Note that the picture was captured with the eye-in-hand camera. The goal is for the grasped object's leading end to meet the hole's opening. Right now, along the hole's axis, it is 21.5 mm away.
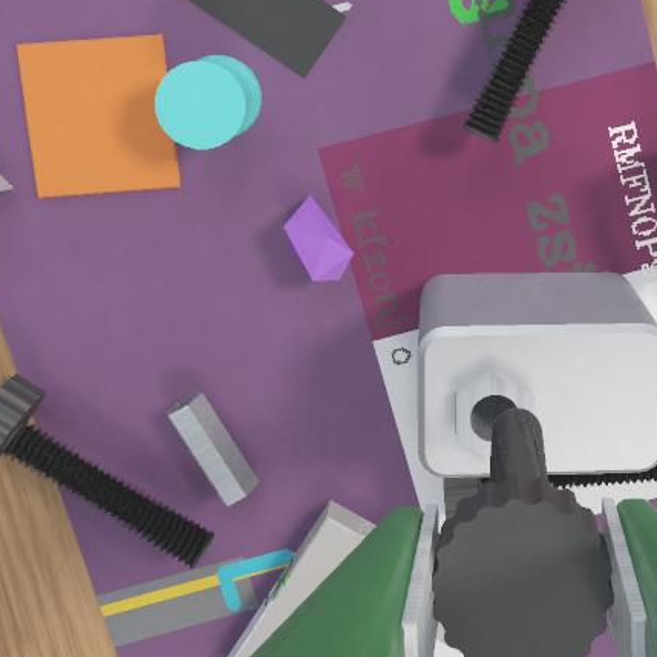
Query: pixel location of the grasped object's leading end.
(517, 431)

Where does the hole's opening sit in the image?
(494, 418)

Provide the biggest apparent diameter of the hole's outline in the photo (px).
50 px

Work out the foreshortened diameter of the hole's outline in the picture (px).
47 px

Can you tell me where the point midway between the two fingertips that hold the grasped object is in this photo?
(521, 548)

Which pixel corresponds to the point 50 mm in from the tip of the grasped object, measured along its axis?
(519, 522)

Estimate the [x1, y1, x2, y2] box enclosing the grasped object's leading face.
[492, 407, 541, 456]

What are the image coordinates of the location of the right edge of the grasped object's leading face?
(541, 427)

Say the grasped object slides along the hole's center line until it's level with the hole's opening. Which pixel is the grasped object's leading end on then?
(510, 394)

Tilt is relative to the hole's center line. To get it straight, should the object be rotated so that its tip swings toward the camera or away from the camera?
Toward the camera

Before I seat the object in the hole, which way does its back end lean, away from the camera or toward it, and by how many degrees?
Toward the camera, by 8 degrees.

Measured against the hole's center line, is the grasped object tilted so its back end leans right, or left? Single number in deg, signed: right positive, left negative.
-3

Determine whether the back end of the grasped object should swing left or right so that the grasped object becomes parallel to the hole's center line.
Right

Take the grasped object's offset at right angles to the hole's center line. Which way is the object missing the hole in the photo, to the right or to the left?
It's missing it to the right.

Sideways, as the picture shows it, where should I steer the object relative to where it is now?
Further left

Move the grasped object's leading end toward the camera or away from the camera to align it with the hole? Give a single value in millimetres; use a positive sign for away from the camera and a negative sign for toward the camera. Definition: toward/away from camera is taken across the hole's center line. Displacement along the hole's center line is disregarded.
5.8

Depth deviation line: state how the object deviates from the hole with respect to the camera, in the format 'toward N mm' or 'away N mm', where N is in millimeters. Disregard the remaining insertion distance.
toward 5.8 mm
